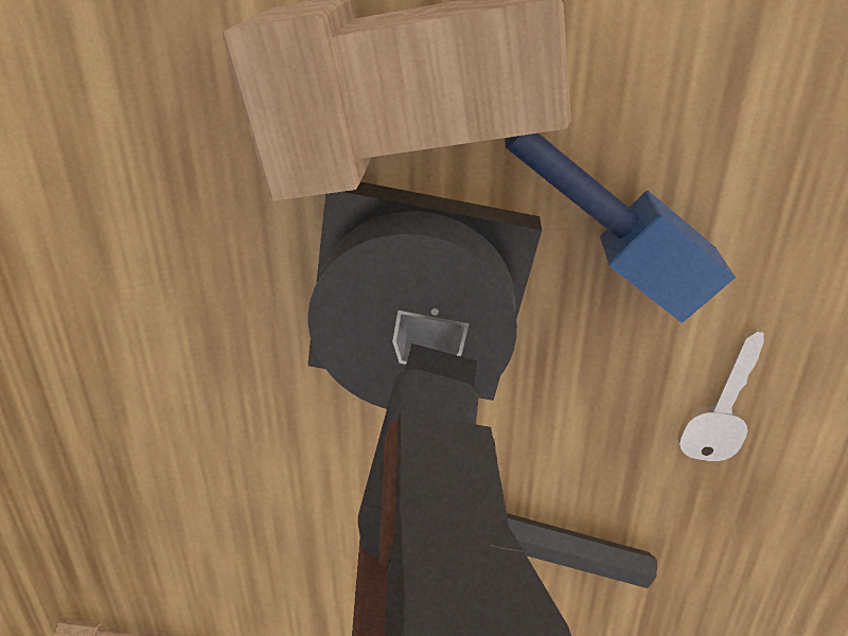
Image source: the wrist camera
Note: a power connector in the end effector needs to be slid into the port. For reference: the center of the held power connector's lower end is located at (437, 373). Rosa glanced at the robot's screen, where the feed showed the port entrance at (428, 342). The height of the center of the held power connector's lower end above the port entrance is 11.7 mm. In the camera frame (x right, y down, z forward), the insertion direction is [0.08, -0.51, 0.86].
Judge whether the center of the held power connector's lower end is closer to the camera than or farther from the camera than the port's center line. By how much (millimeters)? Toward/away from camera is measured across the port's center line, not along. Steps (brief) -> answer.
Tip at (437, 373), port at (428, 342)
Gap along the axis ≈ 11.7 mm
Pushed straight in, it lands at (440, 349)
Its miss has a component of 4.7 px farther from the camera
Scale that way ≈ 3.01 px/mm
Offset = 4.7 / 3.01 = 1.6 mm
So: 1.6 mm farther
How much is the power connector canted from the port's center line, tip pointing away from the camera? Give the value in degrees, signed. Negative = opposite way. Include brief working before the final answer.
If it were straight, the power connector would be seen about 36° from end-on
It's seen about 37° from end-on
Its rear end leans 37 - 36 = 1° farther from the camera, so its tip points closer to the camera
So: -1
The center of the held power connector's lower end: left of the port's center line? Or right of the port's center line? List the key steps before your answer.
Tip at (437, 373), port at (428, 342)
Gap along the axis ≈ 11.7 mm
Pushed straight in, it lands at (440, 349)
Its miss has a component of 12.7 px right
Scale that way ≈ 3.6 px/mm
Offset = 12.7 / 3.6 = 3.5 mm
So: Right
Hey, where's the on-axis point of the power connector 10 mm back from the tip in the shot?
(433, 397)
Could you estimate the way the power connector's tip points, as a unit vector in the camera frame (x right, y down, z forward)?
[0.13, -0.53, 0.84]
